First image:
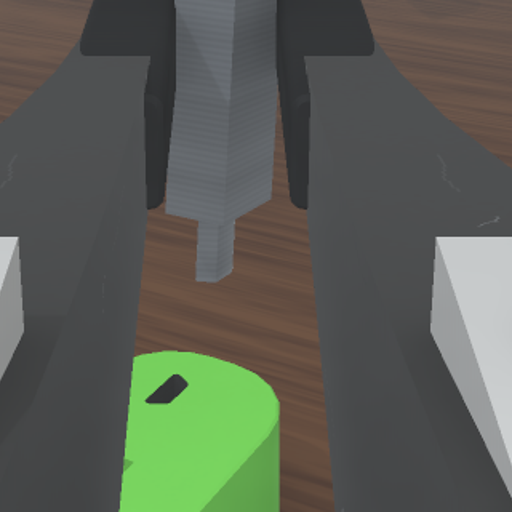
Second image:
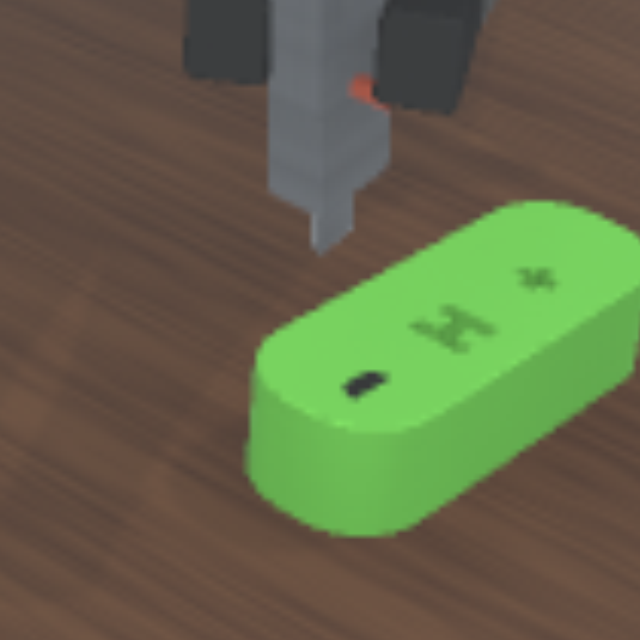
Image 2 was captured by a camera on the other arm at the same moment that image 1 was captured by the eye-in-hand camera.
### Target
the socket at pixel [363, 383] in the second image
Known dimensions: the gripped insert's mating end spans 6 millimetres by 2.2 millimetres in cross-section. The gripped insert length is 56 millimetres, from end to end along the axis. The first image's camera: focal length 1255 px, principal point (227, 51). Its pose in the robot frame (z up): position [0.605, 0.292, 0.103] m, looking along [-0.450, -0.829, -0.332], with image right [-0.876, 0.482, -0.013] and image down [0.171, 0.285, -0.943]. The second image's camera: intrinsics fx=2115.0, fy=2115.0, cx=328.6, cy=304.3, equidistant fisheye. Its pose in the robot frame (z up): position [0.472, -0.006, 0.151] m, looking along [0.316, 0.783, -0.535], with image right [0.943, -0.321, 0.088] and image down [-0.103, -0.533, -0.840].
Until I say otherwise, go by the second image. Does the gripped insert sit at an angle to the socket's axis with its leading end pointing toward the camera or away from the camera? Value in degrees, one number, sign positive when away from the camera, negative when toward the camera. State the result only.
8

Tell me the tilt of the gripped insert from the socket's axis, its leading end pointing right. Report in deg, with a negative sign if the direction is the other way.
5

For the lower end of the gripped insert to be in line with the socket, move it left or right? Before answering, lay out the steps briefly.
Leading end at (329, 238), socket at (363, 383)
Gap along the axis ≈ 16.7 mm
Pushed straight in, it lands at (316, 363)
Its miss has a component of 48.9 px left
Scale that way ≈ 8.75 px/mm
Offset = 48.9 / 8.75 = 5.6 mm
=> right

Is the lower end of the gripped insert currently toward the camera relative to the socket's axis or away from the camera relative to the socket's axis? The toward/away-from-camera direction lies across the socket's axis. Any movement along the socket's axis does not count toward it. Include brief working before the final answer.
The second image: leading end at (329, 238), socket at (363, 383)
The first image: leading end at (216, 275), socket at (169, 390)
Let g be the gap along the axis, d the offset away from the second image's camera, and s the offset to the right in the second image
s ≈ -5.6 mm
In the second image it looks 15.4 mm out along the axis: 0.83 g + 0.56 d + 0.01 s = 15.4
In the first image it looks 12.3 mm out along the axis: 0.82 g - 0.57 d - 0.03 s = 12.3
Solving: g = 16.7 mm, d = 2.8 mm
=> away
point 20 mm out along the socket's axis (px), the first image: (164, 240)
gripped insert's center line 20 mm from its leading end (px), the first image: (224, 102)
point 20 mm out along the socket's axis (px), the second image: (381, 232)
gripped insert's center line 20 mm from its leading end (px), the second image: (329, 89)
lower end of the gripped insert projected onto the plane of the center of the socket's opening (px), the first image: (218, 401)

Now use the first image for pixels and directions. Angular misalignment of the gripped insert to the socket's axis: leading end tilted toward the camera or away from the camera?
toward

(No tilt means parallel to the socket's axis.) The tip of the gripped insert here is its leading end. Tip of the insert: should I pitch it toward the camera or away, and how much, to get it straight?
Away, 9°

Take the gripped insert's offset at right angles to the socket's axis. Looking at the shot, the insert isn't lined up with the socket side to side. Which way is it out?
Right

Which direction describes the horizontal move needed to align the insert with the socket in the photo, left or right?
Left
